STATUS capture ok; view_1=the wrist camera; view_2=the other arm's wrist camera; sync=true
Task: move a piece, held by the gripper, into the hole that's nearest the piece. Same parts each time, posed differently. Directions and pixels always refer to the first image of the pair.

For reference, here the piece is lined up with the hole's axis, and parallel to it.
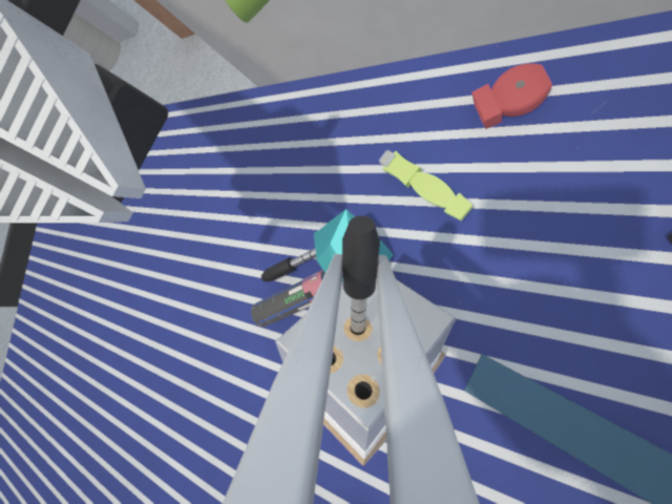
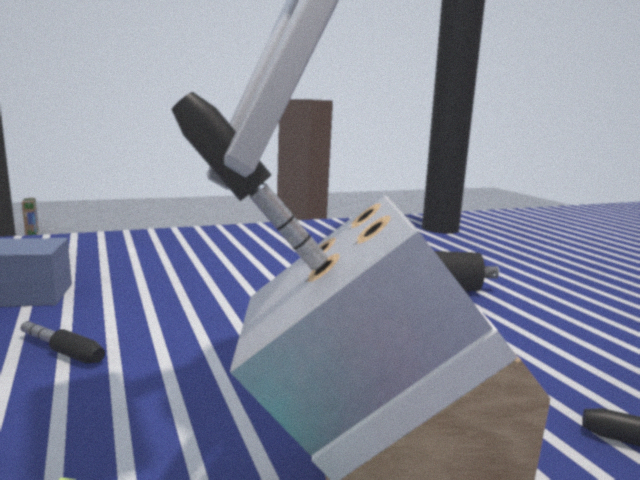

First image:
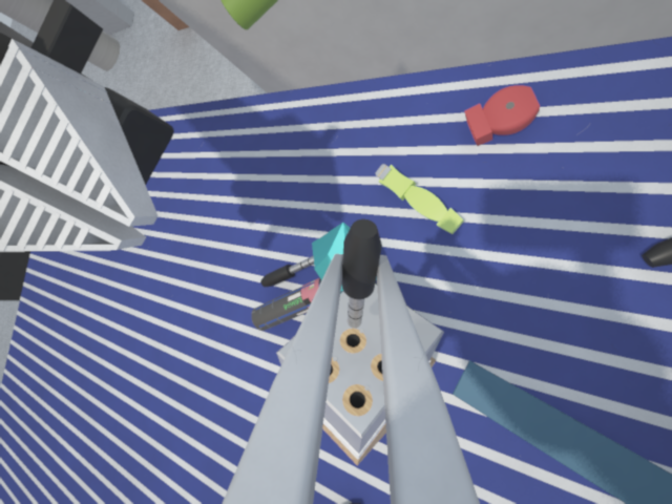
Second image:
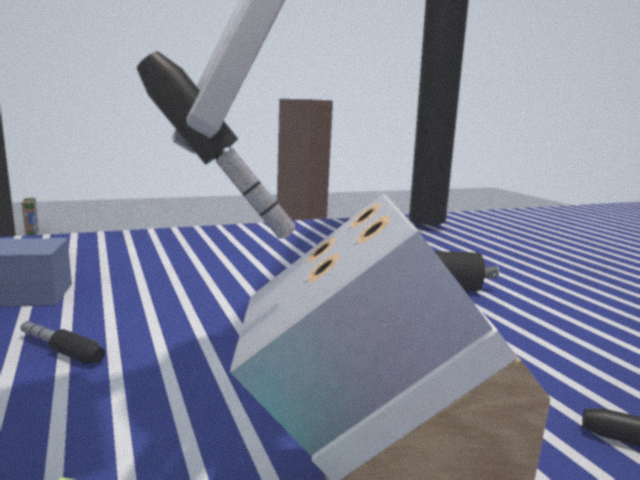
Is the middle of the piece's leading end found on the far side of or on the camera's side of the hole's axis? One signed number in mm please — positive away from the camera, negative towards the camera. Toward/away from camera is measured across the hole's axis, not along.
1
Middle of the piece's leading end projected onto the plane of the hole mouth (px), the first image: (353, 337)

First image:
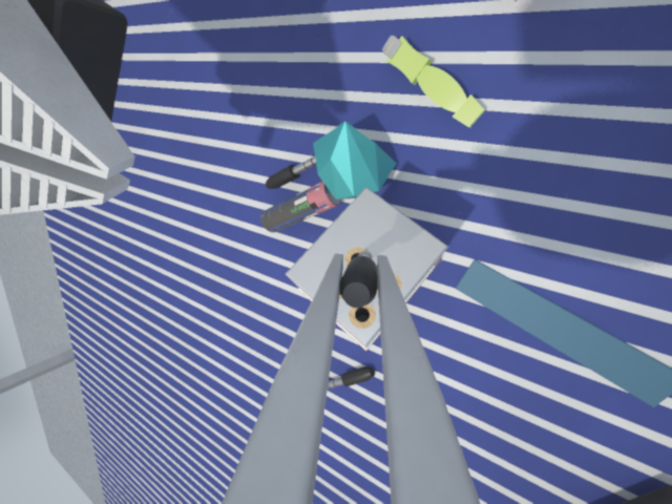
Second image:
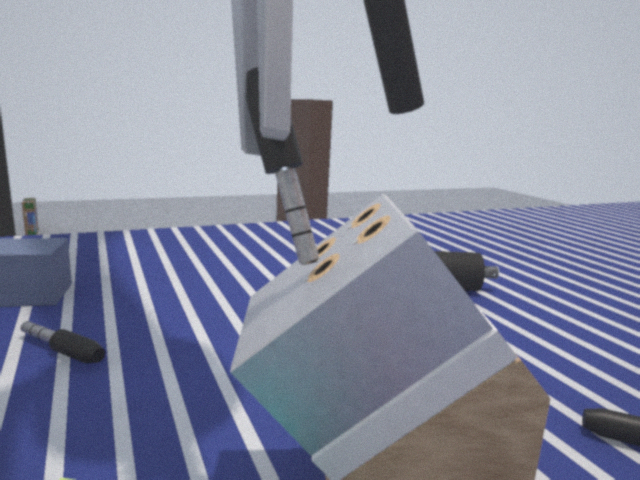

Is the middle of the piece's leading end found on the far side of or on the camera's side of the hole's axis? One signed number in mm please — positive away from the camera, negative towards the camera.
0
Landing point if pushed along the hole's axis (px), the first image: (365, 258)

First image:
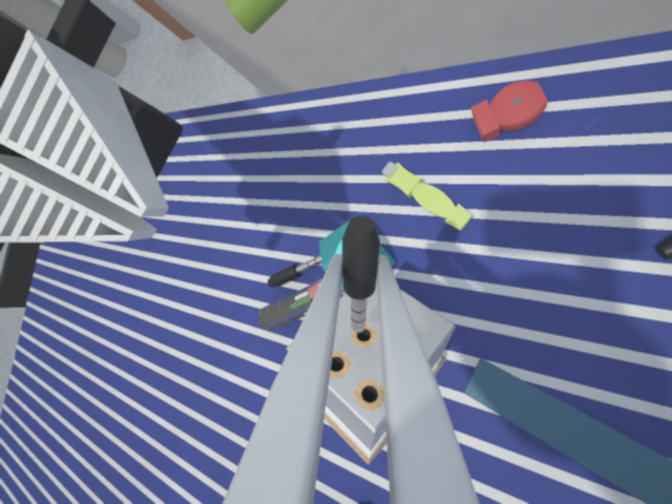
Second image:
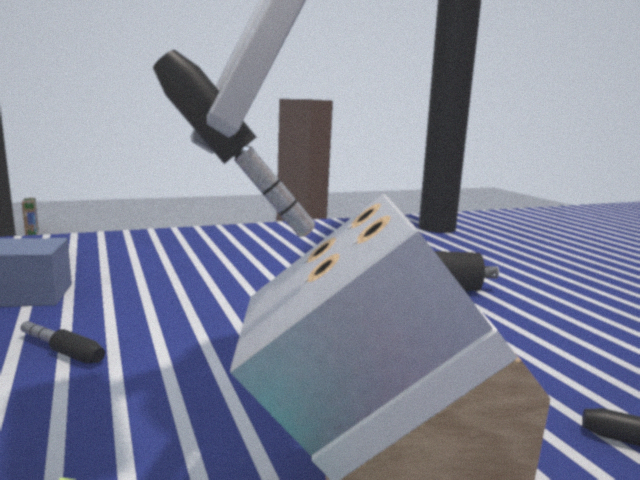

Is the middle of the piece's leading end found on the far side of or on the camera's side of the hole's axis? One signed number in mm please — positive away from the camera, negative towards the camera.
-2
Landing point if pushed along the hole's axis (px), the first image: (357, 339)
